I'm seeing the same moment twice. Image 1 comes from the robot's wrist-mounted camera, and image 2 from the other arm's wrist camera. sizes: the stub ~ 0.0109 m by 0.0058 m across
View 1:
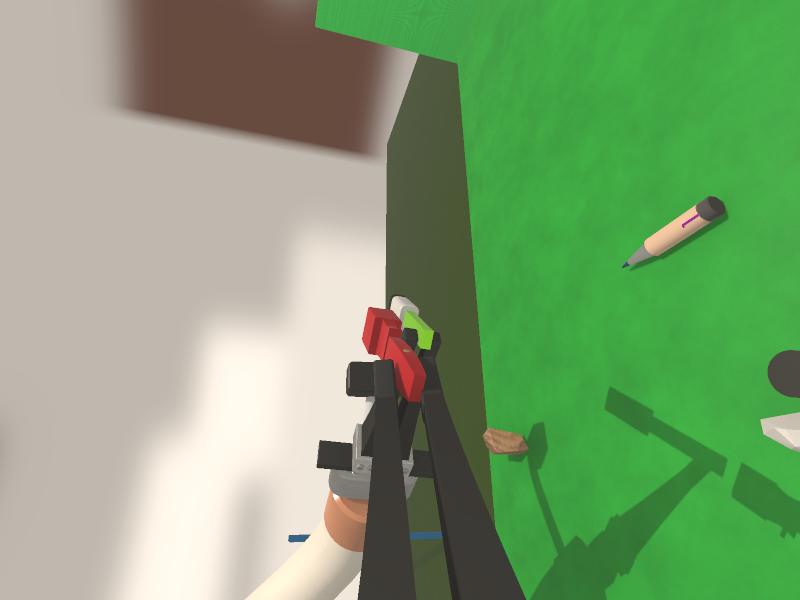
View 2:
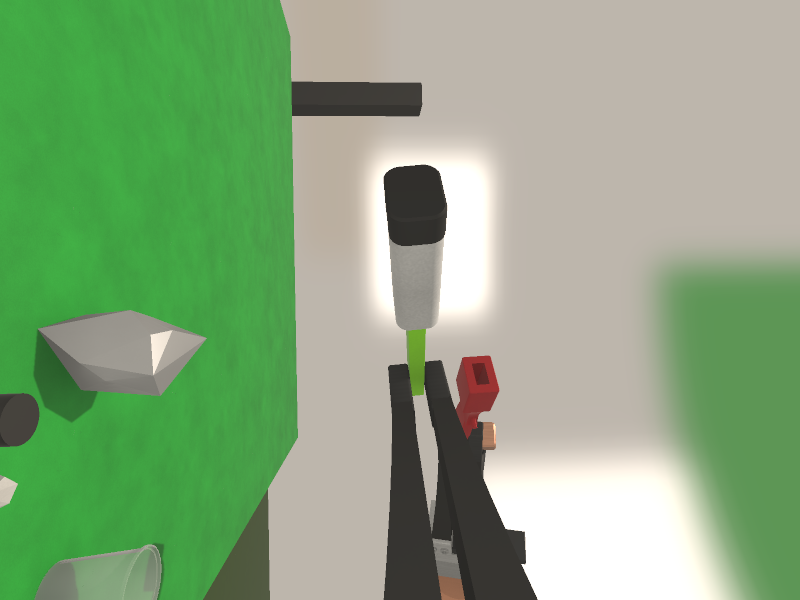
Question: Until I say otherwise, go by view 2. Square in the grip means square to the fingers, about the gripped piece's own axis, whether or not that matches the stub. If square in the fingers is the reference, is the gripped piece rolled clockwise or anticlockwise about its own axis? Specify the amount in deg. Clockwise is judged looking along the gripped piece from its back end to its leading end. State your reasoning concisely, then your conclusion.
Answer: Across its leading end, its midline runs from (465, 374) to (495, 372)
Square in the fingers, that would run from (465, 371) to (495, 376)
So it's rolled about 15° clockwise
So: clockwise, 15 degrees
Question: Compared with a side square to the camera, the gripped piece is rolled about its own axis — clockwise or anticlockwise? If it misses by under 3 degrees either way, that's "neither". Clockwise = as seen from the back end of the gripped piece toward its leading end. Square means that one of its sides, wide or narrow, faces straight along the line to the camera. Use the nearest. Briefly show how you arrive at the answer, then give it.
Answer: Across its leading end, its midline runs from (465, 374) to (495, 372)
Square to the camera, that would run from (466, 367) to (495, 379)
So it's rolled about 30° clockwise
So: clockwise
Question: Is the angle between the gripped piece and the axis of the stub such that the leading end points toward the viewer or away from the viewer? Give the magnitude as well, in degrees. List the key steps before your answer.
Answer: Leading end at (480, 373)
50 mm back along its center line: (463, 420)
If it were straight, that would be at (470, 413)
The difference has a component of 7.9 px toward the viewer
At about 1.76 px/mm, that's 7.9 / 1.76 = 4.5 mm
Its back end leans asin(4.5 / 50) = 5° that way, so its leading end points away from the viewer
So: away, 5 degrees
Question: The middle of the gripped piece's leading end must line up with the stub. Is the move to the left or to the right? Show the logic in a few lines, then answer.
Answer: Leading end at (480, 373), stub at (415, 383)
Gap along the axis ≈ 8.6 mm
Pushed straight on, it lands at (482, 365)
Its miss has a component of 64.1 px to the right
Scale that way ≈ 2.31 px/mm
Offset = 64.1 / 2.31 = 27.7 mm
So: left
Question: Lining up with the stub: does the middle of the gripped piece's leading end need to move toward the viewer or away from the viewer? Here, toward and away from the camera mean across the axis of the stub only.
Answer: toward
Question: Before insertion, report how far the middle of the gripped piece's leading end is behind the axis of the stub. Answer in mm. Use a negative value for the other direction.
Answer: 13.8
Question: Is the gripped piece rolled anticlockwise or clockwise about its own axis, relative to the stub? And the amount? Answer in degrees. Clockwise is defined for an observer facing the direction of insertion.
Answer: clockwise, 1 degree
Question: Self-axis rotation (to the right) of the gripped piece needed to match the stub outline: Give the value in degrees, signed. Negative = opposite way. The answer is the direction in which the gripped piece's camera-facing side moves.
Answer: -1
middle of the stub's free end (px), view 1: (427, 339)
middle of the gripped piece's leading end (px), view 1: (377, 325)
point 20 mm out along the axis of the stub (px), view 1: (435, 349)
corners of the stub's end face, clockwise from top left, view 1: (424, 329), (433, 331), (430, 349), (420, 348)
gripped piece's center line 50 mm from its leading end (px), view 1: (399, 359)
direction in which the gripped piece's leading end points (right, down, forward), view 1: [-0.23, -0.24, 0.94]
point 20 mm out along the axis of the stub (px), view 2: (415, 401)
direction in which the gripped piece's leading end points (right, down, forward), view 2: [0.05, -0.63, -0.77]
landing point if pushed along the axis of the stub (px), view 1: (375, 322)
